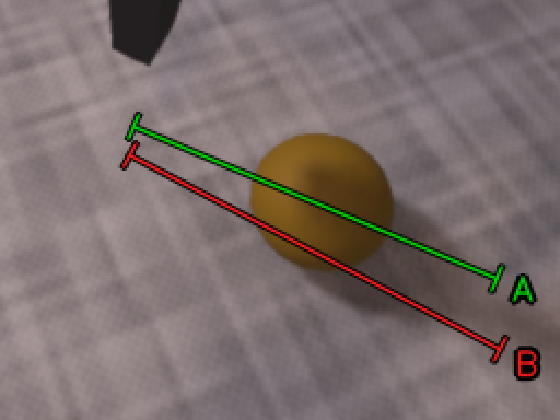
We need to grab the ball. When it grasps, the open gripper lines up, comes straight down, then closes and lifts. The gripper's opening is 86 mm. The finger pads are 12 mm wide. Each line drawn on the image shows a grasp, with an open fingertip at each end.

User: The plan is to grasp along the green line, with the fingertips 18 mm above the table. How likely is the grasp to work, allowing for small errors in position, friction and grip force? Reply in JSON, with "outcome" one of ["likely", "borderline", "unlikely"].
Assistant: {"outcome": "likely"}
